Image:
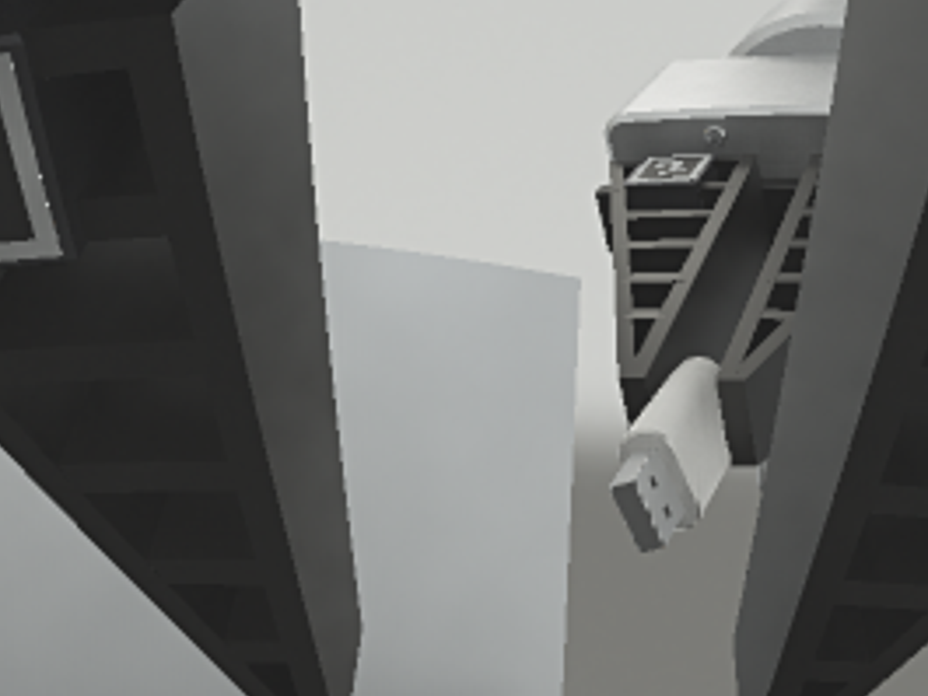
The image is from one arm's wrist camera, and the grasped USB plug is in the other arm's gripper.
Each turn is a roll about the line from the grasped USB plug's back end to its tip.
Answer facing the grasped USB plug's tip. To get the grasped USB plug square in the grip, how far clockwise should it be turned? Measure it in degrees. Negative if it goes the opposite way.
18
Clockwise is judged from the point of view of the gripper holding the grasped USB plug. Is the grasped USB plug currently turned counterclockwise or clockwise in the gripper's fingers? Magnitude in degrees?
clockwise, 18 degrees
